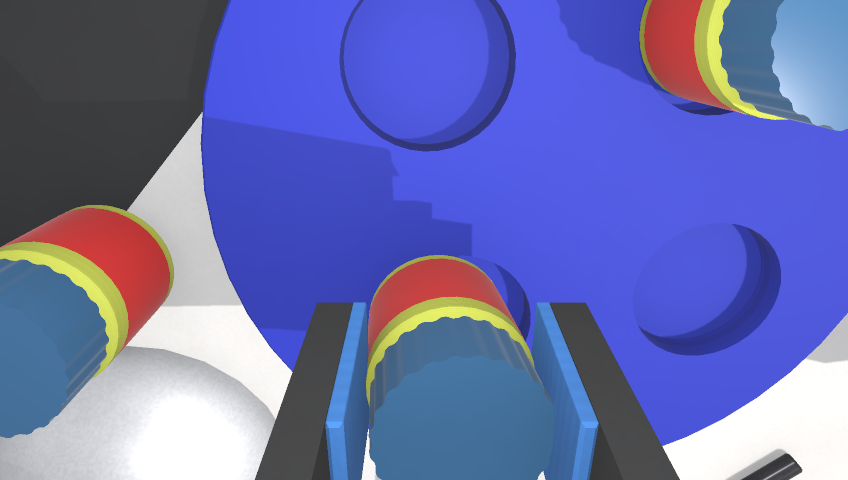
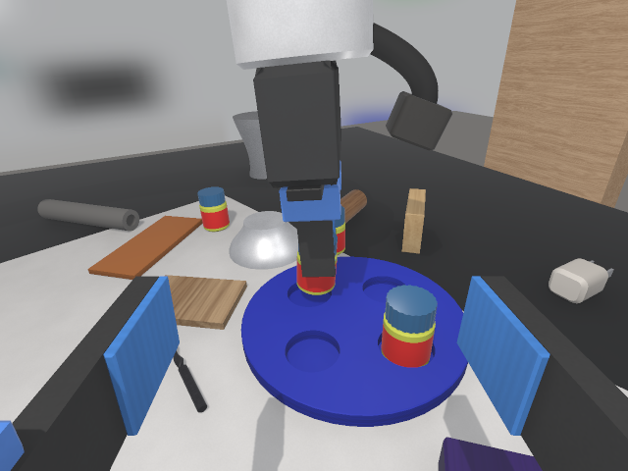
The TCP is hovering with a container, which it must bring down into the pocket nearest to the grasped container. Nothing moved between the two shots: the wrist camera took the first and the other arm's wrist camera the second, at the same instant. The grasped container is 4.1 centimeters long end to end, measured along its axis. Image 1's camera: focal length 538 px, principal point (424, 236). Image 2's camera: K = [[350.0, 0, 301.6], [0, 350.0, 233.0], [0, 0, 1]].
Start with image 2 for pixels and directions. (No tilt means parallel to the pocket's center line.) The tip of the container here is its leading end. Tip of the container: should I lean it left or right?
Right.
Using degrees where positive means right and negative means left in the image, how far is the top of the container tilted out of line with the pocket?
4°
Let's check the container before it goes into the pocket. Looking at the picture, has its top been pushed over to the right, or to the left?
Right
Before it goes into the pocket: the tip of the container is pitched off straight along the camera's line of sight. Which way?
Away from the lens
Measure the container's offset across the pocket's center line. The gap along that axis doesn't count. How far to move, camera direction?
4.6 mm toward the camera.
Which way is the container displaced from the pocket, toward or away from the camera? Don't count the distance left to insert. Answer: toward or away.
away
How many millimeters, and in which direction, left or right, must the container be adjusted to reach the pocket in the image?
4.8 mm, left
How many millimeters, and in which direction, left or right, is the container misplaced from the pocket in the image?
4.8 mm, right
